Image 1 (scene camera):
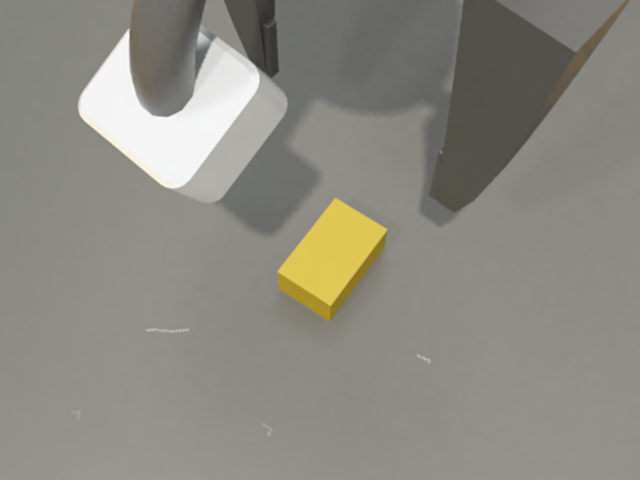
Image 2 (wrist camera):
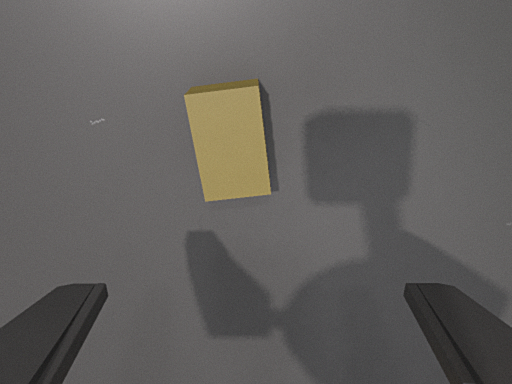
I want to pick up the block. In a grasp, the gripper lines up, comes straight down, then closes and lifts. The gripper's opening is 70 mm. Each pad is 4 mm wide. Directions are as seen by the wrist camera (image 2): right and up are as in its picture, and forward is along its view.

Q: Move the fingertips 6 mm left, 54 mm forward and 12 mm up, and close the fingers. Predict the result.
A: The fingers miss it, and close on air.

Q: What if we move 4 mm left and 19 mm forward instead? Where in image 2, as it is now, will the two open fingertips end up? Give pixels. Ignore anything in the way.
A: (118, 271) and (362, 271)

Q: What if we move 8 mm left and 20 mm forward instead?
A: (106, 271) and (348, 271)

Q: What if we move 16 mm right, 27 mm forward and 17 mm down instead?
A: (194, 322) and (420, 321)
